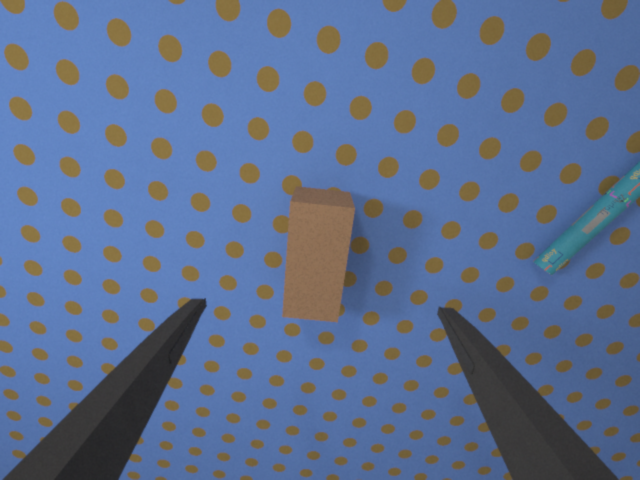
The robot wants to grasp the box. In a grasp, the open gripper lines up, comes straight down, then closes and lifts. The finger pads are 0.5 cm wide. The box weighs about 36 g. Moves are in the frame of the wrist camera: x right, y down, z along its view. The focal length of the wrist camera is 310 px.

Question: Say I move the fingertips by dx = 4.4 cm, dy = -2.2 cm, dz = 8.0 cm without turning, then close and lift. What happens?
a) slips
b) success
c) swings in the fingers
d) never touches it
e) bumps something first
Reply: e
